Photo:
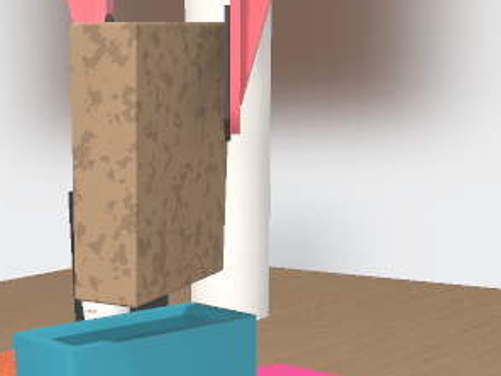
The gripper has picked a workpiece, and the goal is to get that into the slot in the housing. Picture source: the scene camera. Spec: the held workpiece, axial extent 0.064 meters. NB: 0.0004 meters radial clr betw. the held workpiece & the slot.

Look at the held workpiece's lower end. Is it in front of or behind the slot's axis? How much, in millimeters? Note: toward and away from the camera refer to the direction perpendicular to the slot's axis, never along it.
Unclear from this view: somewhere between 10 mm in front and 0 mm. A closer look or another angle would help.

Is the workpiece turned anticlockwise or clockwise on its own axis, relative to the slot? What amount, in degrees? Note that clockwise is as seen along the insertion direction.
26° anticlockwise

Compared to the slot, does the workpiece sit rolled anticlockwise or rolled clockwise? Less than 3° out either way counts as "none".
anticlockwise

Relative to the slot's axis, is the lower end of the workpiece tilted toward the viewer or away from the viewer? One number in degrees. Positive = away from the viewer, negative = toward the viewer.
3

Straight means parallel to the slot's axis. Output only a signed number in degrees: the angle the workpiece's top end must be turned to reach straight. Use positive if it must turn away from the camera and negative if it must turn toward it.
3

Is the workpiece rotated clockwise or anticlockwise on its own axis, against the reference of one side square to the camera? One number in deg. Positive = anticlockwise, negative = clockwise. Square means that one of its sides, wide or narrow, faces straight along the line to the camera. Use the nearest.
-29

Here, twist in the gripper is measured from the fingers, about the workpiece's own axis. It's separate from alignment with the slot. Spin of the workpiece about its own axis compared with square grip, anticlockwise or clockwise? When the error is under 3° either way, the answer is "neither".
clockwise

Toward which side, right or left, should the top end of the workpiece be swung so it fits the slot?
left
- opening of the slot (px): (136, 324)
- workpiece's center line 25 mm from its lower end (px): (154, 189)
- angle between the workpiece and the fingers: 37°
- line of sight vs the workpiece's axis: 77°
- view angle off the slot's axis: 78°
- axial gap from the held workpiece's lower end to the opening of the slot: 12 mm
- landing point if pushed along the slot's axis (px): (154, 328)
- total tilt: 4°
